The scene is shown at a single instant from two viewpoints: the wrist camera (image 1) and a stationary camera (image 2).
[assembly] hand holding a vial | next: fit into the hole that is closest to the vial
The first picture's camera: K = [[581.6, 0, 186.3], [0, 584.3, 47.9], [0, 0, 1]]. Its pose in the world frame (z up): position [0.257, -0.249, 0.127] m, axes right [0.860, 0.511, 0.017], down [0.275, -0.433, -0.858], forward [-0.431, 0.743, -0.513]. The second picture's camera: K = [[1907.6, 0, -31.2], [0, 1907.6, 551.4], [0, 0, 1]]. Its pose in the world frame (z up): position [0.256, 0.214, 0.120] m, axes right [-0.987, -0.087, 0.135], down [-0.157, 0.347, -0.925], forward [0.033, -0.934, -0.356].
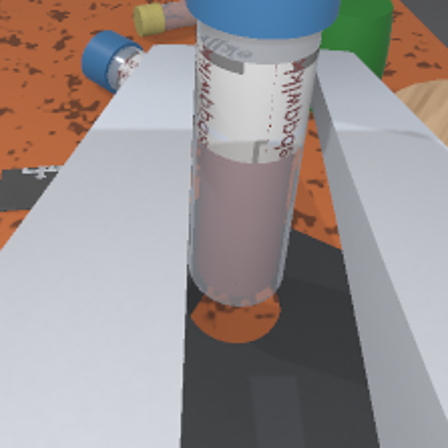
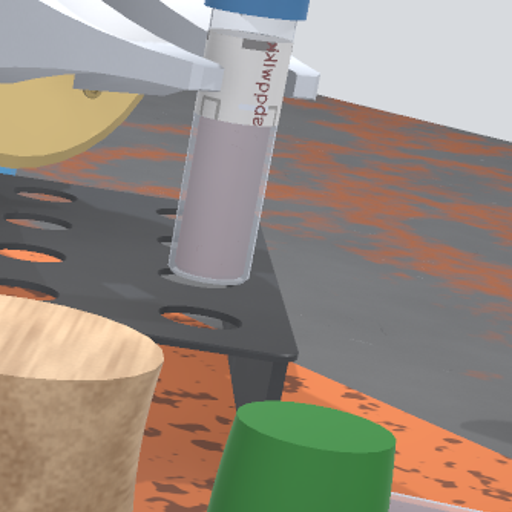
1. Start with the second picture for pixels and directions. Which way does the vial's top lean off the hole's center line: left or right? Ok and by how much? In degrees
0°
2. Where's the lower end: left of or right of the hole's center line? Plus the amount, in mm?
0 mm
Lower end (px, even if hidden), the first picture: [235, 268]
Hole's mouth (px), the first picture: [233, 298]
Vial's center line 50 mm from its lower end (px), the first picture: [258, 25]
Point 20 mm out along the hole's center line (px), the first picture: [239, 223]
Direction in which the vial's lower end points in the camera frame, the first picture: [-0.02, 0.86, 0.51]
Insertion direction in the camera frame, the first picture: [-0.02, 0.86, 0.51]
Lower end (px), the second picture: [207, 275]
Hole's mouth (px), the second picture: [200, 317]
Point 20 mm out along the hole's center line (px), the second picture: [217, 223]
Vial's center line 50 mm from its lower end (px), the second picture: [251, 30]
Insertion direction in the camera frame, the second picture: [-0.13, 0.92, 0.36]
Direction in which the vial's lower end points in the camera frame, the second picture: [-0.13, 0.92, 0.36]
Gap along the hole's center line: 9 mm
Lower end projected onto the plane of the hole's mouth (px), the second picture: [200, 316]
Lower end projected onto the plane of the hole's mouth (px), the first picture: [232, 299]
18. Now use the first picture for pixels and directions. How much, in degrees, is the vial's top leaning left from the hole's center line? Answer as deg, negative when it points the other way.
0
